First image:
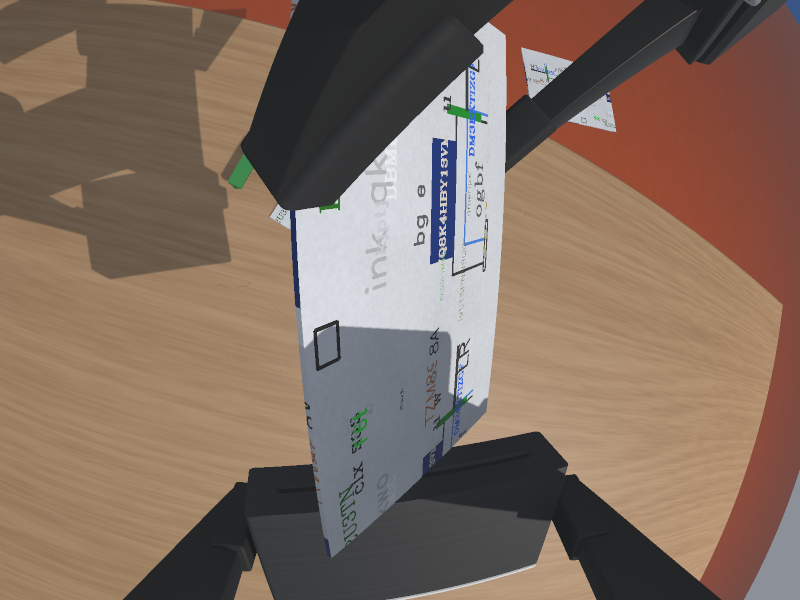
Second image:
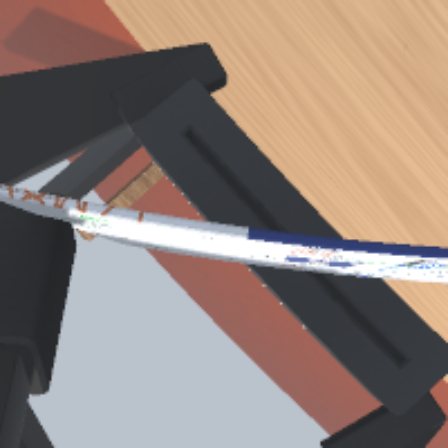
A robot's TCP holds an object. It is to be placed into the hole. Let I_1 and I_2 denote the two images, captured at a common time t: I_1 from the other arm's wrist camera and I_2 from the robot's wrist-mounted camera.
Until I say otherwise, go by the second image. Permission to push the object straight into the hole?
Not yet. Turn the object 40.9 deg clockwise, as seen from its rear end. Shift the object 1 mm right and 3 mm up in the image. Then push it straight in.

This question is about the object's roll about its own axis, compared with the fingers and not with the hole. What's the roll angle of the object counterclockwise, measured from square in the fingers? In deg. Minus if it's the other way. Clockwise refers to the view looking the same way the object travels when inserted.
-9.3
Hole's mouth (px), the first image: [412, 475]
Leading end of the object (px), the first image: [424, 472]
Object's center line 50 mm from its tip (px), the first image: [433, 210]
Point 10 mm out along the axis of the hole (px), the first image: [413, 436]
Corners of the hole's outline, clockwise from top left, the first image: [284, 486], [523, 452], [526, 455], [284, 490]
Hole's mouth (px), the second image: [293, 248]
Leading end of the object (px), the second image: [287, 266]
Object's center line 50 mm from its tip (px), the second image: [298, 256]
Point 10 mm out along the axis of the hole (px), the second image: [296, 245]
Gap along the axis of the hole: 3 mm
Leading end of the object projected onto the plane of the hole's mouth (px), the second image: [287, 266]
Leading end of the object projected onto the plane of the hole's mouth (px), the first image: [423, 482]

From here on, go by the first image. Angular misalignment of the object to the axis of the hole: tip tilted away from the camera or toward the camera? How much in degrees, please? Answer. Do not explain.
Away, 0.8 deg
